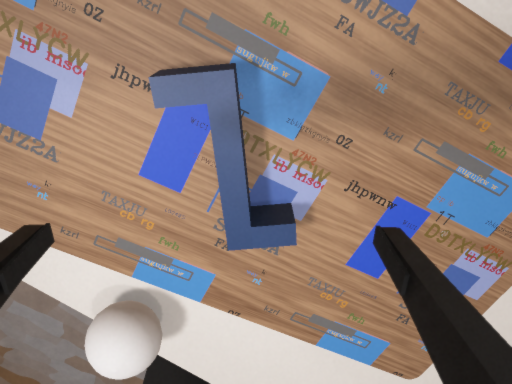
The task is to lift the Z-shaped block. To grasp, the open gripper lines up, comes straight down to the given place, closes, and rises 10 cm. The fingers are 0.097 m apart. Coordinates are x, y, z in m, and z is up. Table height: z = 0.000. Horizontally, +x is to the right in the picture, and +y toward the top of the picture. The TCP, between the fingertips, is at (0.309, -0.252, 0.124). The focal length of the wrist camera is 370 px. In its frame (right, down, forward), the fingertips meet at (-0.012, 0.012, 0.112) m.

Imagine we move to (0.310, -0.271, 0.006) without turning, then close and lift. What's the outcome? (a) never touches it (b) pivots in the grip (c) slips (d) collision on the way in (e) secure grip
e

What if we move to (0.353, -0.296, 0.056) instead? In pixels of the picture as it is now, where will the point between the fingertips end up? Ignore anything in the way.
(314, 235)
